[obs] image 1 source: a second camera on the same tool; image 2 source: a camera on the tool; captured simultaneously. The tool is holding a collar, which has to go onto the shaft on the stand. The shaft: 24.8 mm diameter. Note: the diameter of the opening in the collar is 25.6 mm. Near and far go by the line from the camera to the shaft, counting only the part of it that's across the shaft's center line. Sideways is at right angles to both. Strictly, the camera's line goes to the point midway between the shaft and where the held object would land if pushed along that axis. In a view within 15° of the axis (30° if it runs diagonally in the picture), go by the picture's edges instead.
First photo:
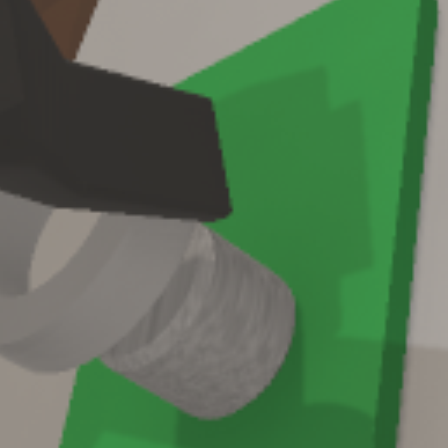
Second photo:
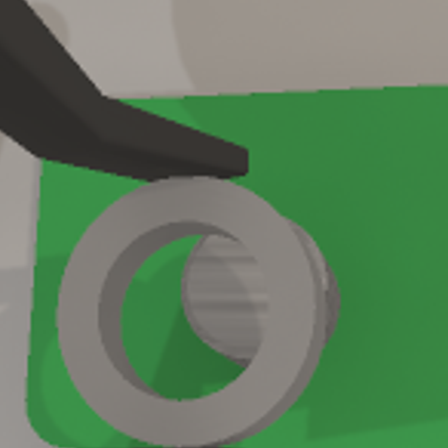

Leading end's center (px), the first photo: [94, 237]
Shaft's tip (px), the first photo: [143, 288]
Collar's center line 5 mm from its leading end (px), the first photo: [66, 220]
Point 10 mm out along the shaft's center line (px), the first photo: [92, 255]
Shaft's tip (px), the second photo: [250, 282]
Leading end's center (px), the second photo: [199, 319]
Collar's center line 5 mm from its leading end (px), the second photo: [189, 314]
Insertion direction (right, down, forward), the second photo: [0.25, 0.10, 0.96]
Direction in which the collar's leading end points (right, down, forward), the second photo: [0.29, 0.06, 0.95]
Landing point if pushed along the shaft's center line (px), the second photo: [225, 337]
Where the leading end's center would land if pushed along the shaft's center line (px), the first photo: [183, 294]
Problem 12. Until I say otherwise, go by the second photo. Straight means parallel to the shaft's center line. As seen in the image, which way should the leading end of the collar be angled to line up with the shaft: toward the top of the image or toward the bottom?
bottom
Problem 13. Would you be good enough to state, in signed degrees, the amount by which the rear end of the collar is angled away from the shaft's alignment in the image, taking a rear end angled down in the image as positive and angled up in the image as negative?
+2.3°
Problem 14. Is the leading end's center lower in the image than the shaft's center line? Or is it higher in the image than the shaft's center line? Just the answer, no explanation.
Lower
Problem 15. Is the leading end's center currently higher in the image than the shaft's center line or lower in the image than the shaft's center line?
Lower
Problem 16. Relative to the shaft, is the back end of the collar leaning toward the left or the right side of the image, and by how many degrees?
Toward the left side, 2.3 degrees
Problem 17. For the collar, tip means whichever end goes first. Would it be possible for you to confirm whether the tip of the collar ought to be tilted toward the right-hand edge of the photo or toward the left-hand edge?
It ought to be tilted toward the left-hand edge.
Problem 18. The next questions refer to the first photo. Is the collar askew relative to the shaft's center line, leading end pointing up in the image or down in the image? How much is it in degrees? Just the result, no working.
0.4° up
